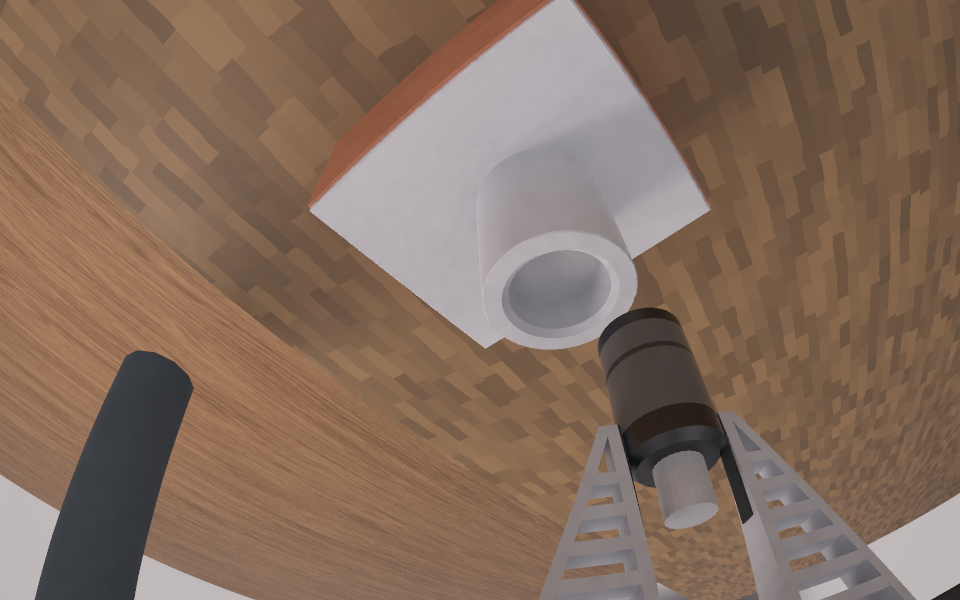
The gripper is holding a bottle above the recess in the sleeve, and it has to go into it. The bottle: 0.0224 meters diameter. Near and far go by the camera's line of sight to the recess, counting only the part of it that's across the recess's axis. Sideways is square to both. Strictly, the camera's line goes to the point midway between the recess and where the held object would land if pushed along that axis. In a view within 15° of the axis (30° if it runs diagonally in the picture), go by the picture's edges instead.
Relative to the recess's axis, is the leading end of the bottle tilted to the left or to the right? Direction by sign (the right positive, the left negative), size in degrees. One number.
1
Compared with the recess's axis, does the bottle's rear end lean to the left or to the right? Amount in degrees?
Left, 1°
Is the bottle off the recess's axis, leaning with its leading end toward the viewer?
No
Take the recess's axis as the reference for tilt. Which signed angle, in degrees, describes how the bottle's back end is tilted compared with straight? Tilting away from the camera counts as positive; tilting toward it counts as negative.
-3°
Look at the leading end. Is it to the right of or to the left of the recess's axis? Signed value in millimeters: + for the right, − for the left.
16.9
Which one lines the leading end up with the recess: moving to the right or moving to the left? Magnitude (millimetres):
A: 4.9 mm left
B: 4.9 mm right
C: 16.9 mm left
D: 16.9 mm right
C
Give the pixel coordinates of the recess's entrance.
[561, 296]
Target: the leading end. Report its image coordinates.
[638, 335]
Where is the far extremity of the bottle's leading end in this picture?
[643, 358]
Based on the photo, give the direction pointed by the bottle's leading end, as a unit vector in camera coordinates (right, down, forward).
[0.00, -0.64, 0.77]
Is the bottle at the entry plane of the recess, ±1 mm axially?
No
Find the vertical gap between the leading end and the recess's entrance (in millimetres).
18.4 mm
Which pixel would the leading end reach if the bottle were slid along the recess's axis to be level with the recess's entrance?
[621, 288]
